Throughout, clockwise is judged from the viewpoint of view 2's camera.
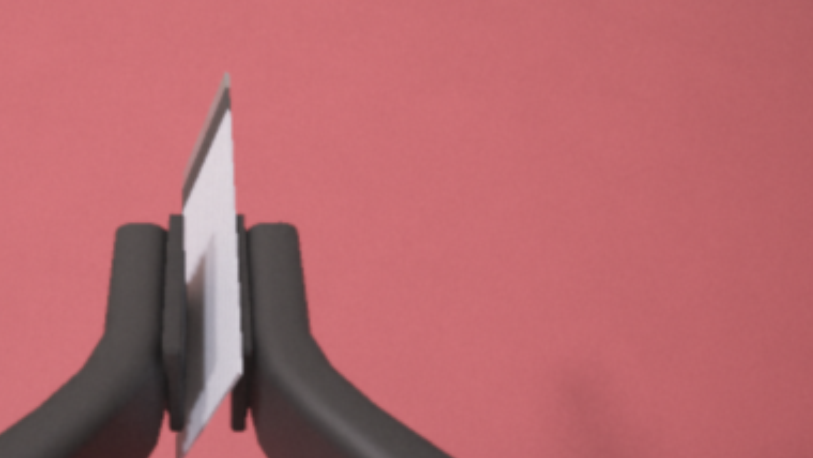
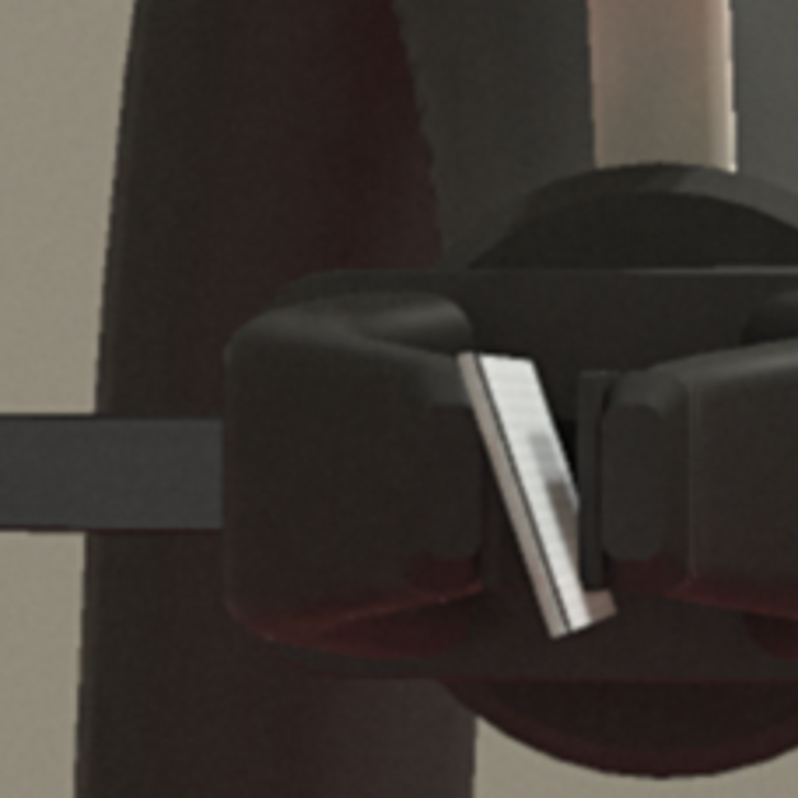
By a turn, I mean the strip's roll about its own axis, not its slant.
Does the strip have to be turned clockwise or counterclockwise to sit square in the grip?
clockwise
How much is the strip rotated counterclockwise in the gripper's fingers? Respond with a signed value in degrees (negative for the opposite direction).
19
